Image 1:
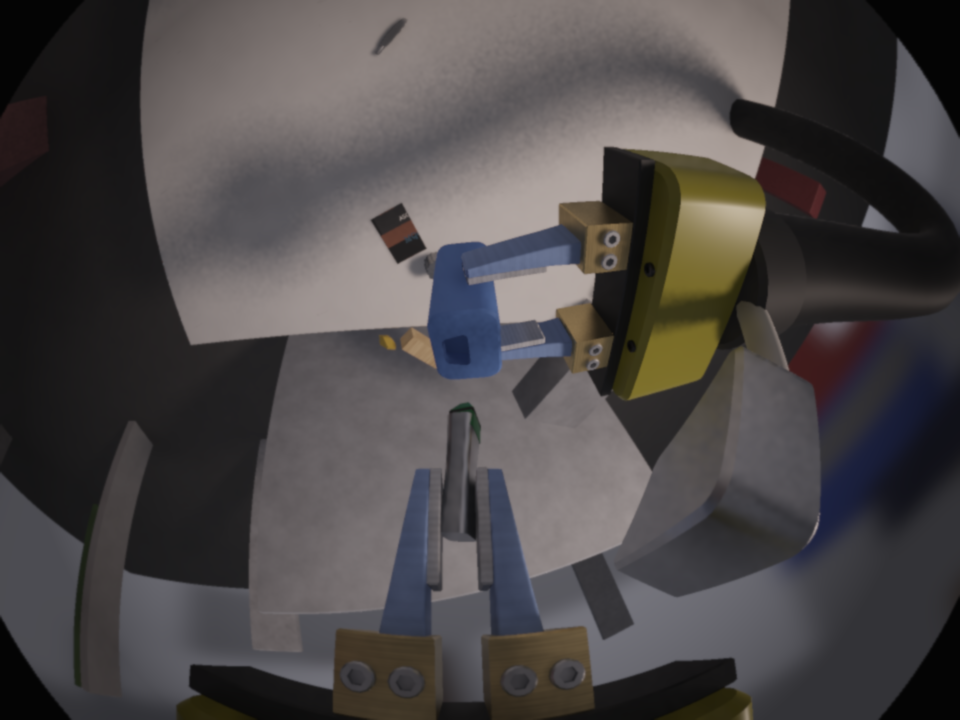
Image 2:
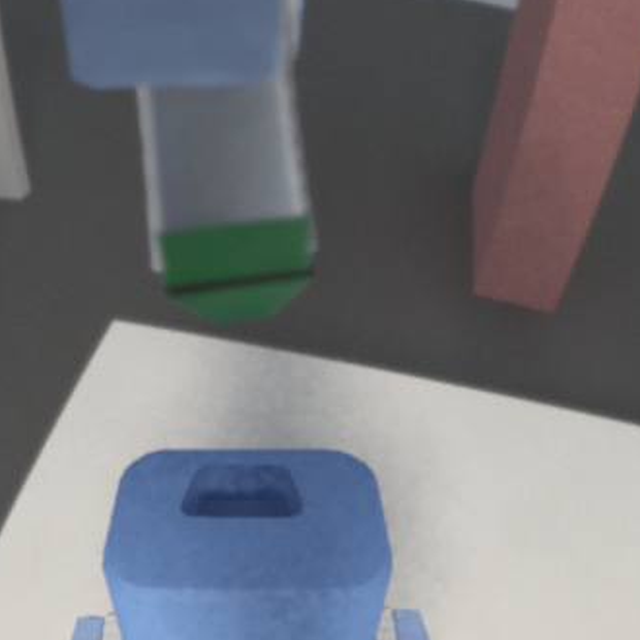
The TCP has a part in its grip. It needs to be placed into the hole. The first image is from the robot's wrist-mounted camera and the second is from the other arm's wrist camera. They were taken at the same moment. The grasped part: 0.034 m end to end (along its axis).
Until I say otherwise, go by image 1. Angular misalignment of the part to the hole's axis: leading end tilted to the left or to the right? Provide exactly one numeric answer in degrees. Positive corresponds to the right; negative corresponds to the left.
3.9
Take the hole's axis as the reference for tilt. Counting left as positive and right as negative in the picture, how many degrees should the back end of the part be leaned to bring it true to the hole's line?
-3.9°
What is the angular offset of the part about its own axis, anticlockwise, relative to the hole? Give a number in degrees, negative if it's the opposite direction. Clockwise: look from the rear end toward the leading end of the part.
6.1
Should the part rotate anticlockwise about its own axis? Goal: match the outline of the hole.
no
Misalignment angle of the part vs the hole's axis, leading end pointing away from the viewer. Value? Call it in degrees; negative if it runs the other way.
-6.6
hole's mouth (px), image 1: (456, 351)
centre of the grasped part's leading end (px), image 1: (465, 406)
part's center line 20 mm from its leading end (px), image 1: (461, 478)
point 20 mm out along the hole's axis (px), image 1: (455, 401)
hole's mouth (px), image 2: (242, 489)
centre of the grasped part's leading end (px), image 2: (241, 313)
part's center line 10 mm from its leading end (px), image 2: (227, 193)
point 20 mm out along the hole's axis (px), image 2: (240, 321)
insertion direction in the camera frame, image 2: [-0.03, 0.79, 0.61]
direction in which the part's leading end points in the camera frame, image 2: [0.08, 0.83, 0.54]
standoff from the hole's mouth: 22.2 mm
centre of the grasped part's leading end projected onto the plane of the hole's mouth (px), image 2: (244, 508)
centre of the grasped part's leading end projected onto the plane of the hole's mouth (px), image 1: (464, 350)
